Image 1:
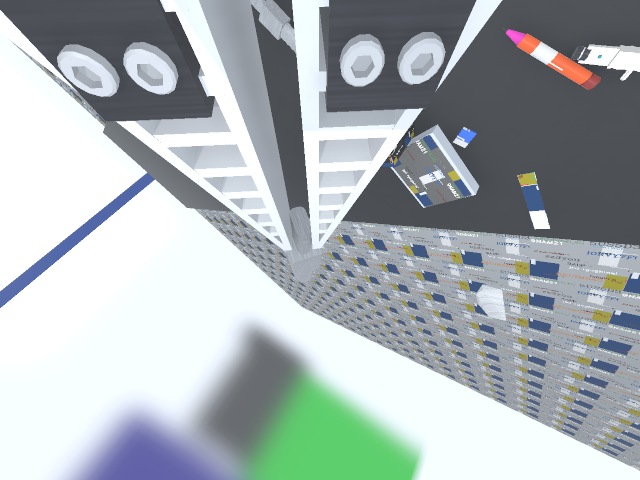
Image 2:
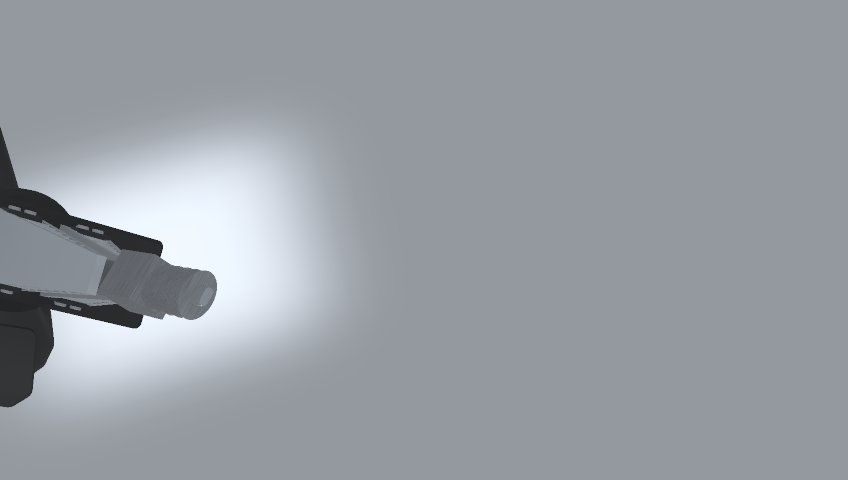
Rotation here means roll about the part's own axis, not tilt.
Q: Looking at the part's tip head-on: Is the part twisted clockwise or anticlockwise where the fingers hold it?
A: clockwise
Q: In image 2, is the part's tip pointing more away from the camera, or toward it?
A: toward
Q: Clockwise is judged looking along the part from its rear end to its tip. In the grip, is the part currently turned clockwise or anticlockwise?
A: anticlockwise
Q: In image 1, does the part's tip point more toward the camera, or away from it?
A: away
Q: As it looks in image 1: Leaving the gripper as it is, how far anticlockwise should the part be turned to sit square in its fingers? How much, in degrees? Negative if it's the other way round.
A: -17
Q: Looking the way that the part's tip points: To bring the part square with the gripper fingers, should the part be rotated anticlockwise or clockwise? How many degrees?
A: 17° clockwise
